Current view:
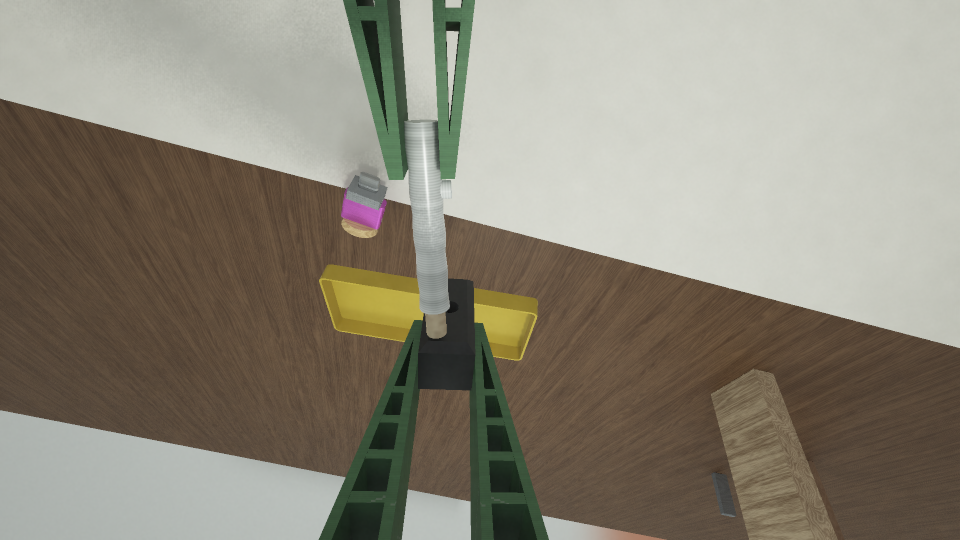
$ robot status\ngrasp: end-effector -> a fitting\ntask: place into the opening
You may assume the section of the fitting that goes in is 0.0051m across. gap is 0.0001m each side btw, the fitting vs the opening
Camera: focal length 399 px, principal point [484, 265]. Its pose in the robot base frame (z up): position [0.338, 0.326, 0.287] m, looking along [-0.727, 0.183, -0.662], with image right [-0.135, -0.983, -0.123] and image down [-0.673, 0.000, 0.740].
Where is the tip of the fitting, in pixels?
[436, 333]
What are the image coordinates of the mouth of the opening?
[449, 306]
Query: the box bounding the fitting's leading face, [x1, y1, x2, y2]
[426, 327, 446, 338]
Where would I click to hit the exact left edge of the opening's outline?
[440, 306]
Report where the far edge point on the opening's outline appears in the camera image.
[449, 301]
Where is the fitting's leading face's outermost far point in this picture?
[437, 327]
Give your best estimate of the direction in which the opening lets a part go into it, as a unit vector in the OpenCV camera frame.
[-0.09, 0.83, 0.55]
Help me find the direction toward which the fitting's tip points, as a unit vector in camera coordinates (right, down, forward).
[0.01, 0.91, 0.42]
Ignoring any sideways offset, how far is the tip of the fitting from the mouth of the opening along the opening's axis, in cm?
0.16 cm
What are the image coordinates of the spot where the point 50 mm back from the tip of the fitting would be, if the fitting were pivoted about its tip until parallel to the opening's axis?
[443, 136]
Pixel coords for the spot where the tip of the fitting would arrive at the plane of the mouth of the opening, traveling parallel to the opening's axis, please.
[436, 337]
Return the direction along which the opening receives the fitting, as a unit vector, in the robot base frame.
[-0.95, 0.19, 0.26]
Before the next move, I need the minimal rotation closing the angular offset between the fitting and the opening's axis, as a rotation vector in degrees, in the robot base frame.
[-3, -7, -6]
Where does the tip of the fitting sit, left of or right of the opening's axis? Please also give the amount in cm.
left, 0.31 cm
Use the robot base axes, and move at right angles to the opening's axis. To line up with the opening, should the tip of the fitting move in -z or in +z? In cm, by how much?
-z, 1.25 cm
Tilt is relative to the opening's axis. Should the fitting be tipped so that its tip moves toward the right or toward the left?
Its tip should move toward the left.
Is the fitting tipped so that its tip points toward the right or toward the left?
Its tip points toward the right.
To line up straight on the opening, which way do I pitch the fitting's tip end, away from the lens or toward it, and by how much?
Away from the lens, 9°
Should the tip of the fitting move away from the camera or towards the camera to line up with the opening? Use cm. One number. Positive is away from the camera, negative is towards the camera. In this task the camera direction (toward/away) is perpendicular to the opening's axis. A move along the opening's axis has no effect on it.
1.26
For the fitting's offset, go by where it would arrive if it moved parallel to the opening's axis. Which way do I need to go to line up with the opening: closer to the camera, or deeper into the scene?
Deeper into the scene.
